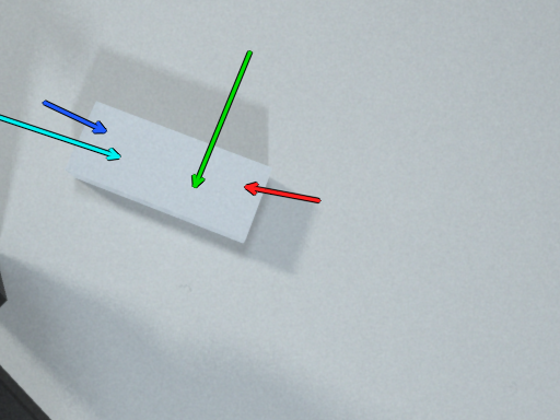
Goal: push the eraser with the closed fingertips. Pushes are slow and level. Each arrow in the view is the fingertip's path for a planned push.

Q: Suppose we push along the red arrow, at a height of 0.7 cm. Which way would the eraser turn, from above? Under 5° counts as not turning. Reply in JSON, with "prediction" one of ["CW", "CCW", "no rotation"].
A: {"prediction": "no rotation"}
